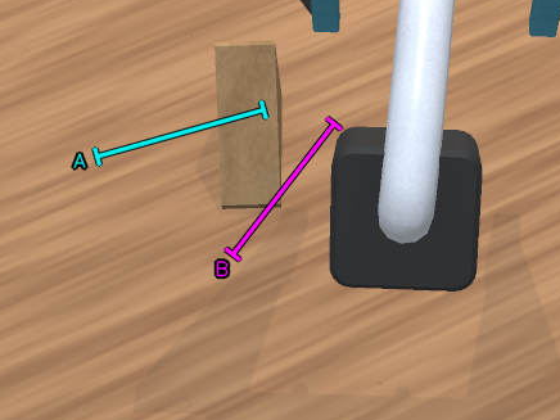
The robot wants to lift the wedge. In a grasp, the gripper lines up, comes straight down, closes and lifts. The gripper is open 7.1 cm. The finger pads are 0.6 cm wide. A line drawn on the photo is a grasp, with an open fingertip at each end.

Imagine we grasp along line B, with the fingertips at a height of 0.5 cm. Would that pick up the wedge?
No.
